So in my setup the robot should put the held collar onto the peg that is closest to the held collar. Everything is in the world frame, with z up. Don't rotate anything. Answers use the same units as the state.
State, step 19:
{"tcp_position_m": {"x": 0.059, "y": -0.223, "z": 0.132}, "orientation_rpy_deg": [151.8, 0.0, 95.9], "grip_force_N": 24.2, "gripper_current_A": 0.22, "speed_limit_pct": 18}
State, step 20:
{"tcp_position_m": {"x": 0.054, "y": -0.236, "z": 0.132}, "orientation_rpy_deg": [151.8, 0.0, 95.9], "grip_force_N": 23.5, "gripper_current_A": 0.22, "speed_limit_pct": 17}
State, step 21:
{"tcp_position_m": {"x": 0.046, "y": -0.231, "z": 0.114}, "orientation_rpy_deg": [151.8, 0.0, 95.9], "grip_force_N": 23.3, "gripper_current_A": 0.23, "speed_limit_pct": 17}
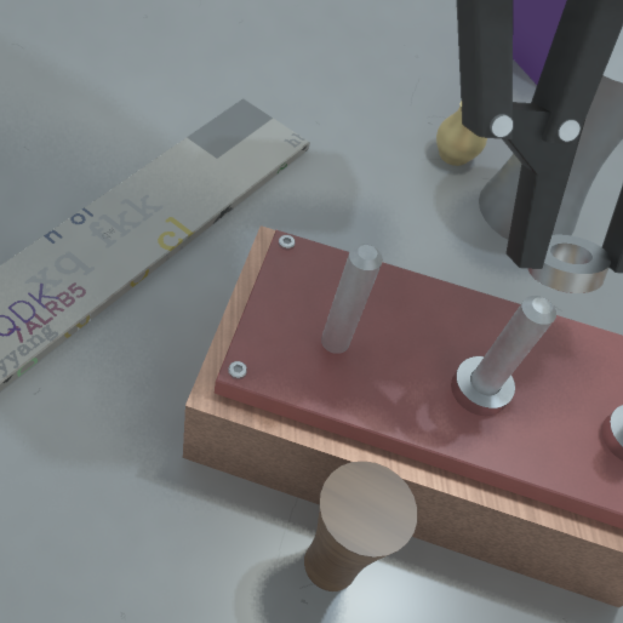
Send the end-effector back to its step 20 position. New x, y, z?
{"x": 0.054, "y": -0.236, "z": 0.132}

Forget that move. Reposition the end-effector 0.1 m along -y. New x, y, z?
{"x": 0.046, "y": -0.331, "z": 0.114}
